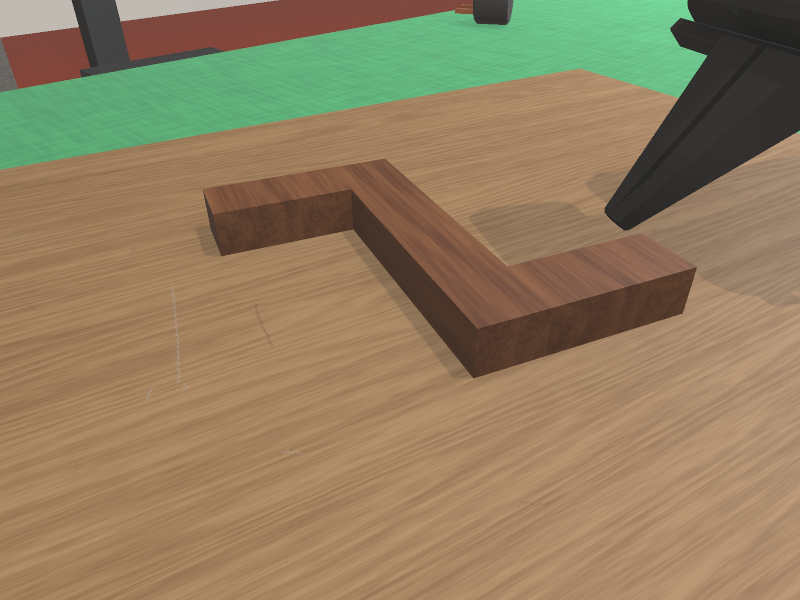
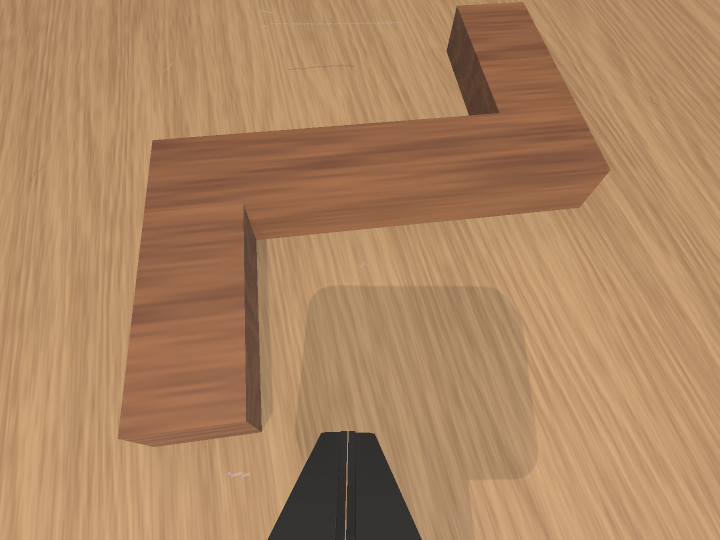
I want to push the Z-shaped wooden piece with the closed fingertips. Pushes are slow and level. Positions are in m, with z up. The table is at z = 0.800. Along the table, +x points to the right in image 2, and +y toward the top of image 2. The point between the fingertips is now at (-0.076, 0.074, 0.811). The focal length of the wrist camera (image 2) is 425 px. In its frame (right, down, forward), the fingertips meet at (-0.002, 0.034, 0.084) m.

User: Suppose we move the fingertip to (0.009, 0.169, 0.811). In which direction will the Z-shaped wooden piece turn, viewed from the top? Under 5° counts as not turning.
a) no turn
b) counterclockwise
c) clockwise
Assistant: b
